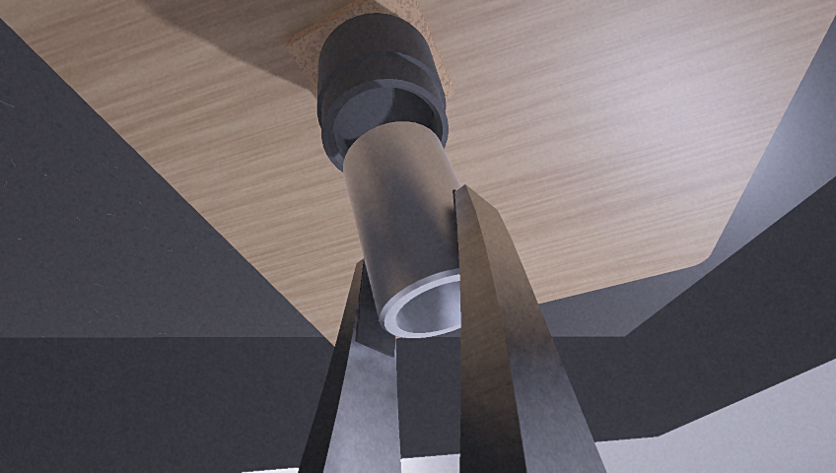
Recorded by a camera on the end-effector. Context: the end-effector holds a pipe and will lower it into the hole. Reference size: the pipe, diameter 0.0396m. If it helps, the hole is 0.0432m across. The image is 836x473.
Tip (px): [393, 163]
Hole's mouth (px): [386, 137]
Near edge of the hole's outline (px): [379, 90]
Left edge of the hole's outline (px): [334, 145]
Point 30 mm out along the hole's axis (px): [393, 187]
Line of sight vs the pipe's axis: 45 degrees
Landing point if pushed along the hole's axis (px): [389, 138]
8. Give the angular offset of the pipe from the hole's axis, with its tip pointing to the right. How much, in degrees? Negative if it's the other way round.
-8
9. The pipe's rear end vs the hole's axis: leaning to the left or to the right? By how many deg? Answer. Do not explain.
Right, 8 degrees
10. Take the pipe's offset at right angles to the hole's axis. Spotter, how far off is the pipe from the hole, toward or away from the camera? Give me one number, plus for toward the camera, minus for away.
-0.8 mm
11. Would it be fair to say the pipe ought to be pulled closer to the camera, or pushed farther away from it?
pulled
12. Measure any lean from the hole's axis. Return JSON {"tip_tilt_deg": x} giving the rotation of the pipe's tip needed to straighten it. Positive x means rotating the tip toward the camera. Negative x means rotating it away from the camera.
{"tip_tilt_deg": -3}
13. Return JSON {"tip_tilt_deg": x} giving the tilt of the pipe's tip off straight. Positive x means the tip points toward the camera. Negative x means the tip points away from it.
{"tip_tilt_deg": 3}
